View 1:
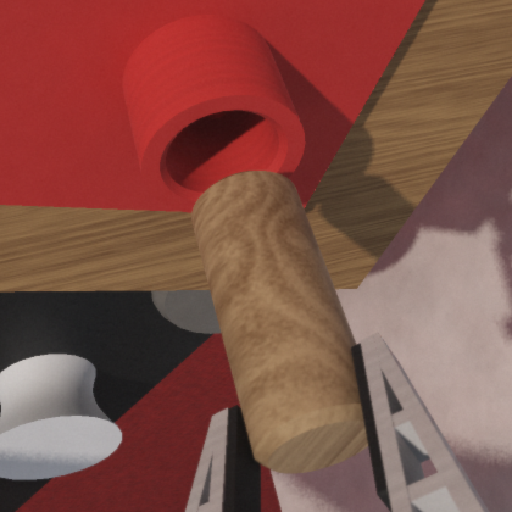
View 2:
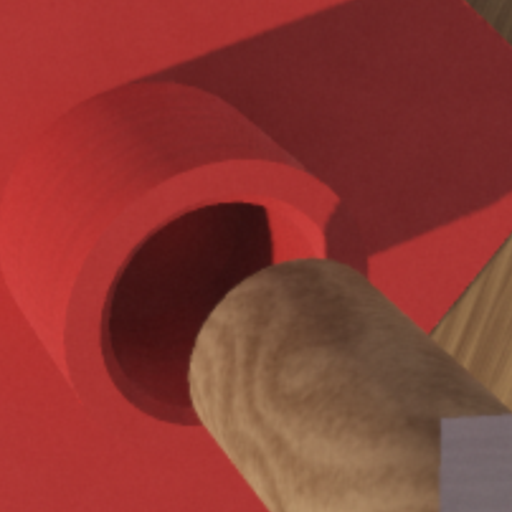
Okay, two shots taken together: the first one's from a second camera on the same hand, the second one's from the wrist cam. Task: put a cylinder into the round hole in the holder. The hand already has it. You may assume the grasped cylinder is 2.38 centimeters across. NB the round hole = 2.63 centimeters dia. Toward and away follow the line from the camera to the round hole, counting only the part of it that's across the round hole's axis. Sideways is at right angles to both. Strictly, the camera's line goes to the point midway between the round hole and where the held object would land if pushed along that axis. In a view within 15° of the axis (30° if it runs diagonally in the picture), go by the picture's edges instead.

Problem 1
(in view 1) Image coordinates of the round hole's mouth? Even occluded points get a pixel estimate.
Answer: [224, 158]
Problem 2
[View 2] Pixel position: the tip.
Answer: [283, 349]
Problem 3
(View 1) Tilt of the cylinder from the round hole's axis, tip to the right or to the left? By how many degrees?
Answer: 0°
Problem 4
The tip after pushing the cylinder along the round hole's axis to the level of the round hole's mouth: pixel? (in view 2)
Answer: [244, 305]
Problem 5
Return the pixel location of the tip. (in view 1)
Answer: [242, 201]
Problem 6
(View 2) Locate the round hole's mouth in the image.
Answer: [223, 312]
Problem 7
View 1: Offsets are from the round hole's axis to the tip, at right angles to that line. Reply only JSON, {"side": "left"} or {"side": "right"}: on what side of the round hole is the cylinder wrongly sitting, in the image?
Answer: {"side": "right"}
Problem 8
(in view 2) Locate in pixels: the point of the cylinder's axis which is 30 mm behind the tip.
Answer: [412, 489]
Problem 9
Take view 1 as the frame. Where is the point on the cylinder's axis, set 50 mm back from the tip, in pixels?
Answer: [311, 411]
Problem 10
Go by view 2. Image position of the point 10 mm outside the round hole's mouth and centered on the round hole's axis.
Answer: [257, 351]
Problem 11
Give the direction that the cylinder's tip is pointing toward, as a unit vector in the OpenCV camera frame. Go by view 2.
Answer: [-0.47, -0.36, 0.81]
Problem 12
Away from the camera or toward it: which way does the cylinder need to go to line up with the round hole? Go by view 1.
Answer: toward
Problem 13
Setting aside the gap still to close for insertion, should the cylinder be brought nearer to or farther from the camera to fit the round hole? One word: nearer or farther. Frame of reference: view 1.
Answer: nearer
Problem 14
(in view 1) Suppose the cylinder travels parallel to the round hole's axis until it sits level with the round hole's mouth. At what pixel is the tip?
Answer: [230, 164]
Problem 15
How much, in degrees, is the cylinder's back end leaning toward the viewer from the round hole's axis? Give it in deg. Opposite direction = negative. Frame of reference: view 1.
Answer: 0
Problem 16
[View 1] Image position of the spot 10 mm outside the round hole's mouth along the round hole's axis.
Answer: [235, 191]
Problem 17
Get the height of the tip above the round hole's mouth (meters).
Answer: 0.011 m
